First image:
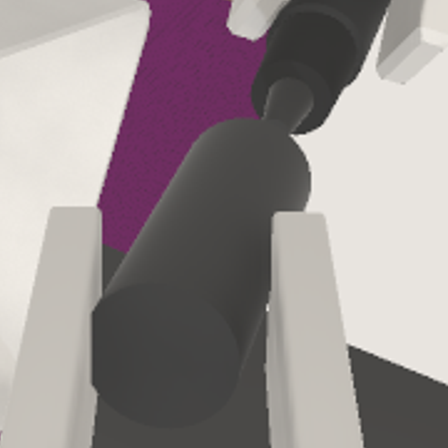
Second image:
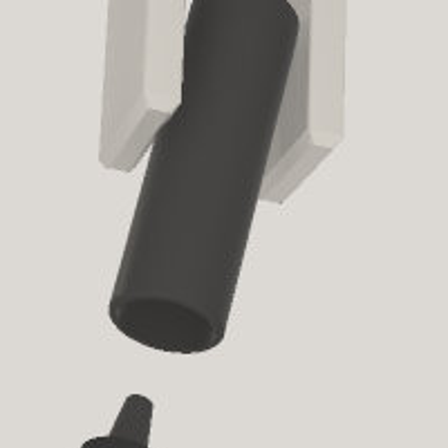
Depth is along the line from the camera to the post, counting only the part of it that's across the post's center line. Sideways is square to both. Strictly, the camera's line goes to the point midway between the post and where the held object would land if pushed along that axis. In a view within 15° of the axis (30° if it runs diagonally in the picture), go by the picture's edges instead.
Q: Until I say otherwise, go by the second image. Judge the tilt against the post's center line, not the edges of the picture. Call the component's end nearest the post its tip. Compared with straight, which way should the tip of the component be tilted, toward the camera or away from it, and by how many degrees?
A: Toward the camera, 10°
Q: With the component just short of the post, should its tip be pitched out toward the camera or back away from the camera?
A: Out toward the camera
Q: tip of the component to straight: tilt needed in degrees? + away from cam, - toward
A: -10°
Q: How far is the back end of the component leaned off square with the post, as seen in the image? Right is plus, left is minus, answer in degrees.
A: -2°
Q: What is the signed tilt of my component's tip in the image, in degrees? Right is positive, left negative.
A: 2°
